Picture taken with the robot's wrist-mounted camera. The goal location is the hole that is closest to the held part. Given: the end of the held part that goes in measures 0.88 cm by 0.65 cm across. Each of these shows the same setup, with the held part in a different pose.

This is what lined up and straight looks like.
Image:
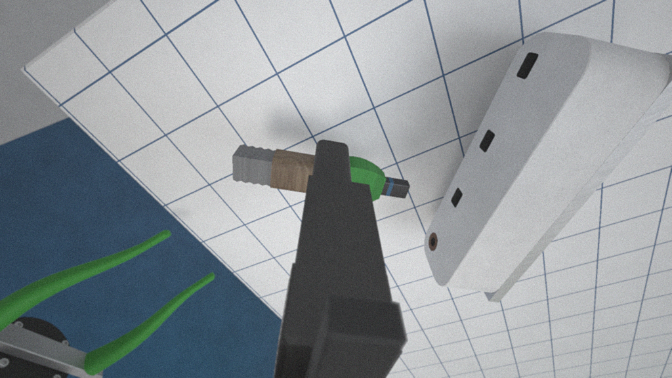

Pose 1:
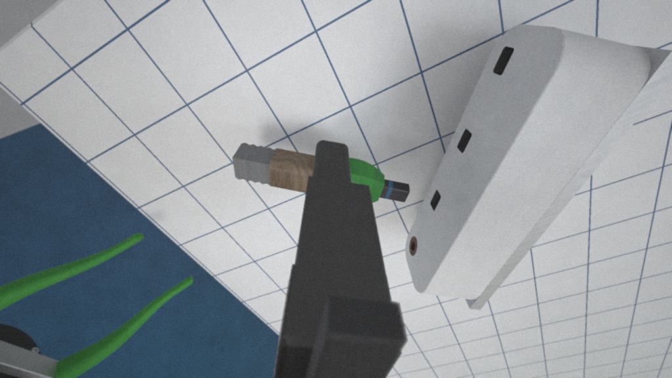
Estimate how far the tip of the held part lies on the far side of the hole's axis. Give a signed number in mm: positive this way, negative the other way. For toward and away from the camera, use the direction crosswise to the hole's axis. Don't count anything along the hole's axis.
2

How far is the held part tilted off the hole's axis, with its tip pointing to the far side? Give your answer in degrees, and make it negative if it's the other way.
-5

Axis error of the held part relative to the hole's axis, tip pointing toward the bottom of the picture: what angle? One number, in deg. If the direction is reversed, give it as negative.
2

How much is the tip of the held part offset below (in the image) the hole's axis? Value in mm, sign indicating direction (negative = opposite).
-1

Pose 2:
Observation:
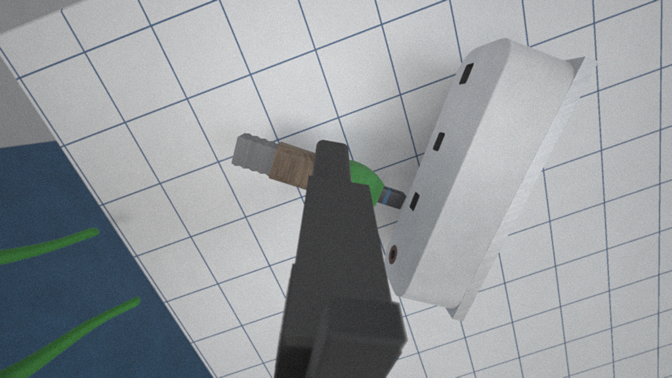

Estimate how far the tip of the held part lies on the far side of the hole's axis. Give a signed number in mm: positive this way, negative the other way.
0

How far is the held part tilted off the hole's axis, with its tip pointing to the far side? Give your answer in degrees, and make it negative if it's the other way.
1

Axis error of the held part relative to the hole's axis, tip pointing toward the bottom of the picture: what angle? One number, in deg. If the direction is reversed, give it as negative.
2

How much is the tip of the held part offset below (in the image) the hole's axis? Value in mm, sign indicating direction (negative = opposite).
2

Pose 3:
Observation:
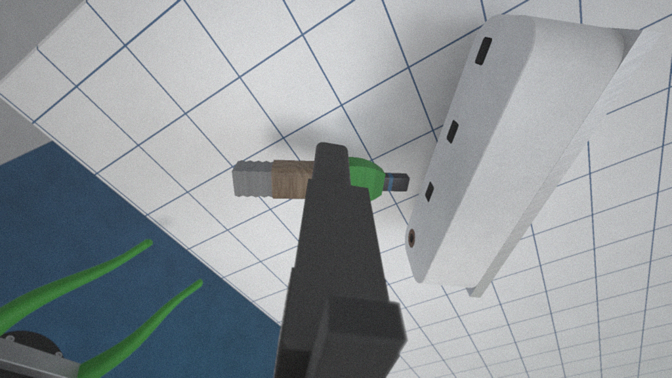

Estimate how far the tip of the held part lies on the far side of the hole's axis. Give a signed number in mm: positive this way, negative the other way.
3

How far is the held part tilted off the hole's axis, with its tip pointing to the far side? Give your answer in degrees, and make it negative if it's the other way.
2

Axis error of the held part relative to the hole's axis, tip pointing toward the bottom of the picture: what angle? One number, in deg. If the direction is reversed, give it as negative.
-4

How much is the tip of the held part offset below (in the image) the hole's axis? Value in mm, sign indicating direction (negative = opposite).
-4

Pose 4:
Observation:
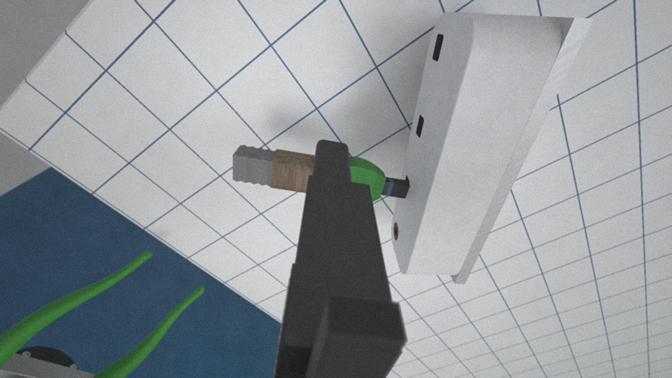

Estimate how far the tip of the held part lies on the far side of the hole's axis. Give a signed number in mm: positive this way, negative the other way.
-4

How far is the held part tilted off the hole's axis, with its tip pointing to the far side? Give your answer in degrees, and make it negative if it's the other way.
3

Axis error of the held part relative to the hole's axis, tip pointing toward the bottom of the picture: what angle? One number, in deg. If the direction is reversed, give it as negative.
8

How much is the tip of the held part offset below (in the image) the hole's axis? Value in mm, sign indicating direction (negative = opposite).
2

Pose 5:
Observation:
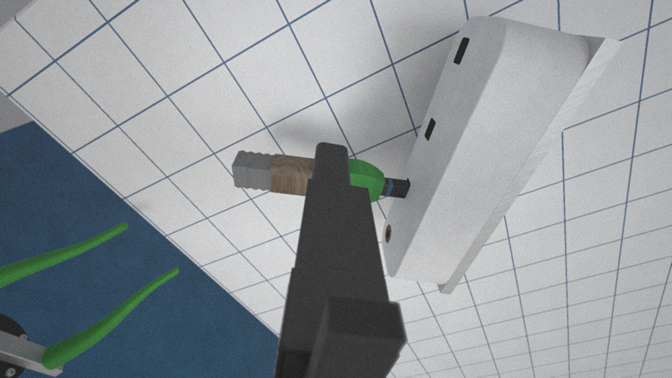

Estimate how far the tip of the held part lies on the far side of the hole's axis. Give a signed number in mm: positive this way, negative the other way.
-1

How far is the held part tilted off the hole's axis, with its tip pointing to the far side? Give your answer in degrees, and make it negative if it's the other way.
-1

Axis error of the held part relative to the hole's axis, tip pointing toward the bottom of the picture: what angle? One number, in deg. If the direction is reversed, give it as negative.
-2

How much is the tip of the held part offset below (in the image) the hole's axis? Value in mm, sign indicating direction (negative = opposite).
1

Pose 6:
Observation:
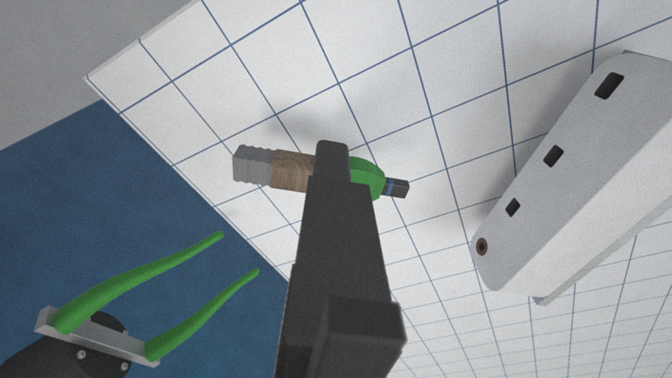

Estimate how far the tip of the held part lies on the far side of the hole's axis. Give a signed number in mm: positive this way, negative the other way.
0

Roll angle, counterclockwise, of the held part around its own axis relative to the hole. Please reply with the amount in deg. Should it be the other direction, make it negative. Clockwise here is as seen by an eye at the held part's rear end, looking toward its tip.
0

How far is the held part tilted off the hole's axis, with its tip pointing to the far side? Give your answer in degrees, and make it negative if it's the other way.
0

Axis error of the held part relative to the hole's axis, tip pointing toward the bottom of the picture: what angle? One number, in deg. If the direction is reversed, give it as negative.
0

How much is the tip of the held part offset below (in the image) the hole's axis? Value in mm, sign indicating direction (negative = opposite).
-1

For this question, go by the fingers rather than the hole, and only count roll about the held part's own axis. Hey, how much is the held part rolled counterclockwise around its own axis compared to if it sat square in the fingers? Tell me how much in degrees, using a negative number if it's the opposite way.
-4
